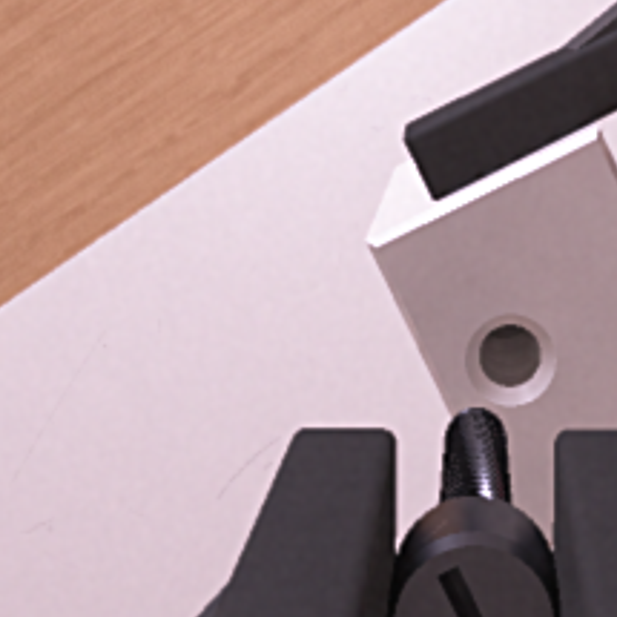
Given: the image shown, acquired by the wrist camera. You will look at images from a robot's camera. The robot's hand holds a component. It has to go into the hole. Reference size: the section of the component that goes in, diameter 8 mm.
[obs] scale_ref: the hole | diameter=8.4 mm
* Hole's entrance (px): (510, 360)
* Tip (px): (475, 437)
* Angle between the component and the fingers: 0°
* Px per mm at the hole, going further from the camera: 7.6
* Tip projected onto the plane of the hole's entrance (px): (474, 406)
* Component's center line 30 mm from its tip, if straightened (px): (479, 561)
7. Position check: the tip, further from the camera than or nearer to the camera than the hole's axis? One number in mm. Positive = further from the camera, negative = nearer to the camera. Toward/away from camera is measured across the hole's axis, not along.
5.6
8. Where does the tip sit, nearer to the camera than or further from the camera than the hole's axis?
Further
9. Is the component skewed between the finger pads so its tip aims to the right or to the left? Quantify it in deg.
0°
